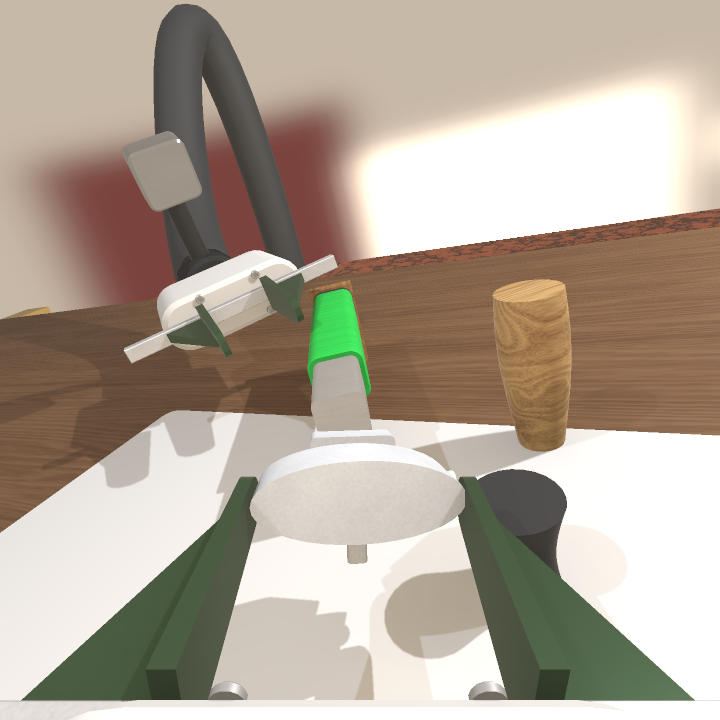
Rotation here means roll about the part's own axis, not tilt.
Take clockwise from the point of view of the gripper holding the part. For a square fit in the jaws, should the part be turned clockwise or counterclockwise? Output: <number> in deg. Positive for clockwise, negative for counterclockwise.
+1
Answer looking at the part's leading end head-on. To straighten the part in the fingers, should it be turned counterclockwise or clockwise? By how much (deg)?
1° counterclockwise
